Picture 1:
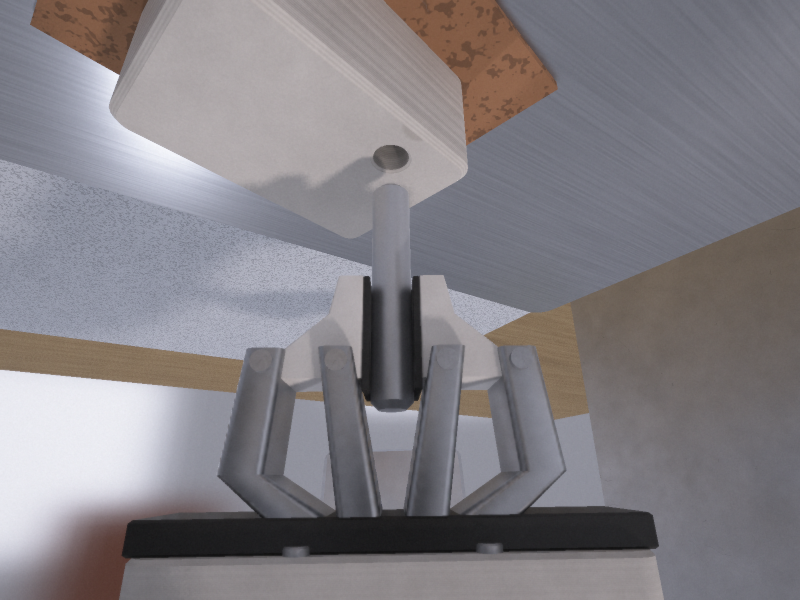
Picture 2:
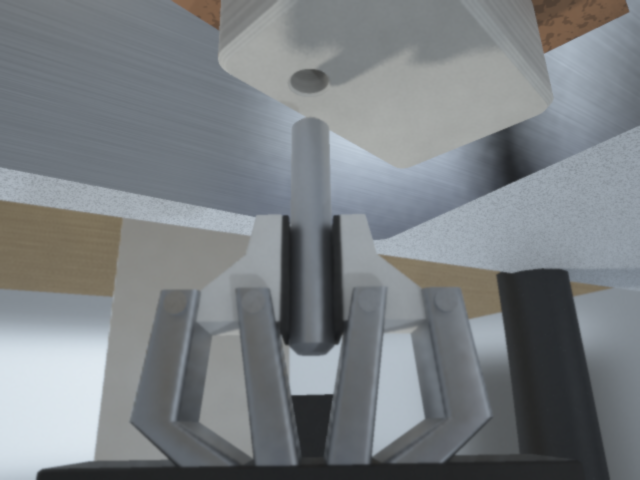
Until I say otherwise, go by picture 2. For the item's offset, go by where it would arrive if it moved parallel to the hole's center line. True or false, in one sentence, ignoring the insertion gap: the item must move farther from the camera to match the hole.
False, it must not move farther from the camera.

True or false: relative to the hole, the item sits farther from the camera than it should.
True

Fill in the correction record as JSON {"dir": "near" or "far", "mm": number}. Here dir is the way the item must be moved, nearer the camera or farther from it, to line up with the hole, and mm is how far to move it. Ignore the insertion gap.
{"dir": "near", "mm": 1}

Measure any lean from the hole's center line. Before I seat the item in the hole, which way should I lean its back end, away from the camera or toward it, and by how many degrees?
Away from the camera, by 3 degrees.

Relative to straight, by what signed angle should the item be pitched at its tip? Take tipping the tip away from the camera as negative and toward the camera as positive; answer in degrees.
+3°

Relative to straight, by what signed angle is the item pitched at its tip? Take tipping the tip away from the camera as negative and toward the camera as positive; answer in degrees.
-3°
